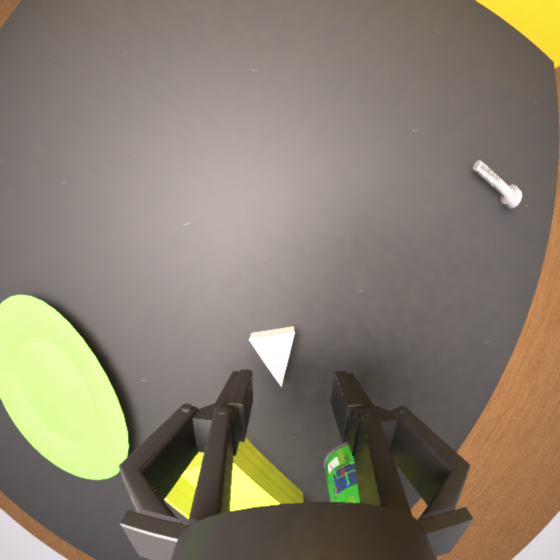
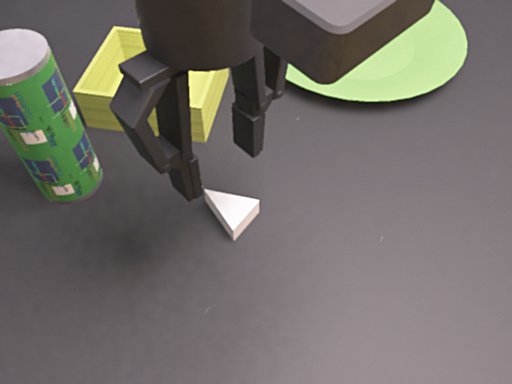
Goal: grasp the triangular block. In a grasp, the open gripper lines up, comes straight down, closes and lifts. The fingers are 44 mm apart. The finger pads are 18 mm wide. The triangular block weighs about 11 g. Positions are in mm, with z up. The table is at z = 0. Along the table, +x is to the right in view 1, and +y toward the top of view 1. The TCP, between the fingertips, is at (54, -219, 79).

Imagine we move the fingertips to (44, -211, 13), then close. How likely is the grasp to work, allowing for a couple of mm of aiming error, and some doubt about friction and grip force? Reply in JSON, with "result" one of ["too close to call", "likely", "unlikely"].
{"result": "too close to call"}

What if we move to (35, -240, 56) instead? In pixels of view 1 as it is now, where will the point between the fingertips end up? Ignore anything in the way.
(261, 399)

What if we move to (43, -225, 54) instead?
(274, 378)

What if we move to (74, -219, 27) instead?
(318, 354)

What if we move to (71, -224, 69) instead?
(321, 387)
